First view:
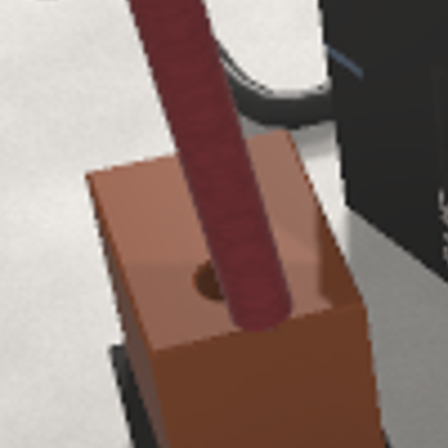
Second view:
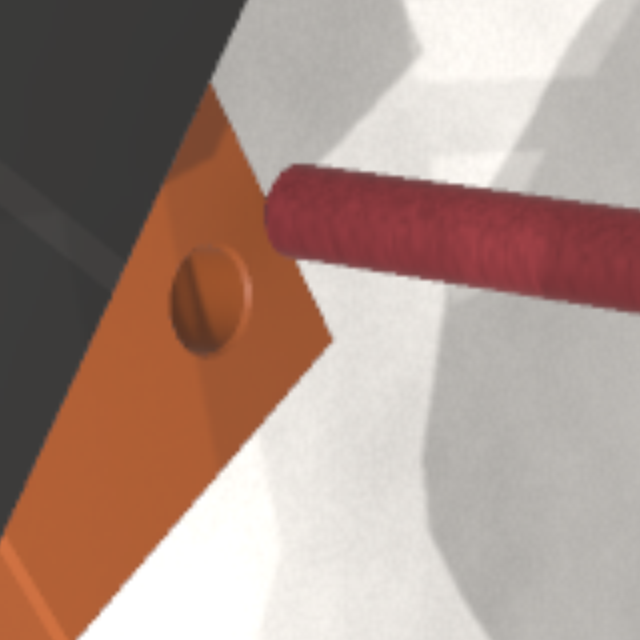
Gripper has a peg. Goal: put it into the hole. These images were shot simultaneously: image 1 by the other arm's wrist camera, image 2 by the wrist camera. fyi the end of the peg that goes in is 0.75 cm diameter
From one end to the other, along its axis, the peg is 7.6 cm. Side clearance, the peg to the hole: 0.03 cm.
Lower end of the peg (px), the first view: [262, 312]
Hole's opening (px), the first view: [230, 278]
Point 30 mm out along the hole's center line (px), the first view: [191, 68]
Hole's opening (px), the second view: [211, 300]
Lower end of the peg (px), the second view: [290, 209]
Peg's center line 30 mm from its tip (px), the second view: [612, 257]
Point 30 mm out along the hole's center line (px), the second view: [527, 322]
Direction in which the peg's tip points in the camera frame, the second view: [-0.86, -0.10, 0.50]
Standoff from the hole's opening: 2 mm
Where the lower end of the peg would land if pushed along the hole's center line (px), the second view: [272, 208]
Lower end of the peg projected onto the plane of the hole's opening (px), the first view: [264, 325]
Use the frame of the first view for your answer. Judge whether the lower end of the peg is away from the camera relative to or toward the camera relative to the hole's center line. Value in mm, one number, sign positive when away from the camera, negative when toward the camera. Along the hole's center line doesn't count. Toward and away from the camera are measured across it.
-9
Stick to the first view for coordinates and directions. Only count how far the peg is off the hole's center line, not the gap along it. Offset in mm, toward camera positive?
9 mm
